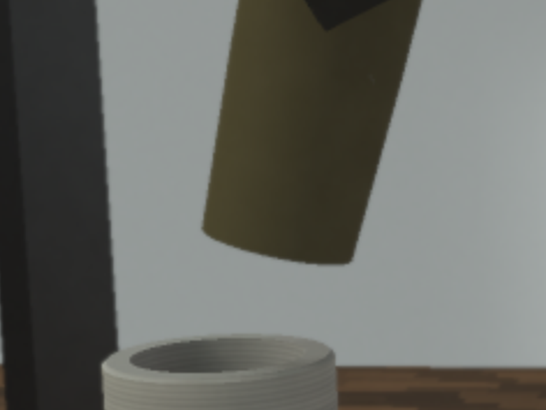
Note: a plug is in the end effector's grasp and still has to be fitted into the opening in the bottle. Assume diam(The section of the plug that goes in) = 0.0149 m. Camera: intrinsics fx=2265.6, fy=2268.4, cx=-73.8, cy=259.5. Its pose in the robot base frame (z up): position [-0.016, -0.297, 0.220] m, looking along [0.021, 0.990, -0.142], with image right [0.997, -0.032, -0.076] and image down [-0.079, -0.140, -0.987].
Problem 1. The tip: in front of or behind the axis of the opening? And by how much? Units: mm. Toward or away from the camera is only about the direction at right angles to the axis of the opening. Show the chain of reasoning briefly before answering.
Tip at (276, 244), opening at (217, 355)
Gap along the axis ≈ 10.0 mm
Pushed straight in, it lands at (283, 356)
Its miss has a component of 5.0 px toward the viewer
Scale that way ≈ 2.19 px/mm
Offset = 5.0 / 2.19 = 2.3 mm
Answer: 2.3 mm in front
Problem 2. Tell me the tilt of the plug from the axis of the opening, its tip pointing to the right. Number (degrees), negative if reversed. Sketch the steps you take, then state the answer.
Tip at (276, 244)
10 mm back along its center line: (300, 132)
If it were straight, that would be at (270, 129)
The difference has a component of 29.9 px to the right
At about 11.73 px/mm, that's 29.9 / 11.73 = 2.5 mm
Its rear end leans asin(2.5 / 10) = 14° that way, so its tip points to the left
Answer: -14
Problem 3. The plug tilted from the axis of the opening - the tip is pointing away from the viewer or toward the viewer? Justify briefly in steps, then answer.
If it were straight, the plug would be seen about 82° from end-on
It's seen about 79° from end-on
Its rear end leans 82 - 79 = 3° toward the viewer, so its tip points away from the viewer
Answer: away
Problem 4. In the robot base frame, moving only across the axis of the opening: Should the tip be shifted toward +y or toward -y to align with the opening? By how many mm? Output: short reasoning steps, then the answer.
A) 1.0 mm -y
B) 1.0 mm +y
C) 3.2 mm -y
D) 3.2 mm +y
Move to the right ≈ -5.7 mm, along [0.99, -0.16, 0.00]
Move away from the viewer ≈ 2.3 mm, along [0.16, 0.99, 0.00]
y: -5.7 × -0.16 + 2.3 × 0.99 = 3.2 mm
Answer: D
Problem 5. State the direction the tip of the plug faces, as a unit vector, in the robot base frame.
[-0.24, 0.09, -0.97]
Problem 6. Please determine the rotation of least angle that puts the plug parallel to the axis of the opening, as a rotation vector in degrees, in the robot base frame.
[-5, -14, 0]
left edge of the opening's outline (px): (129, 359)
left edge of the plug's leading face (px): (201, 229)
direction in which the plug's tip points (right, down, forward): [-0.17, 0.96, 0.22]
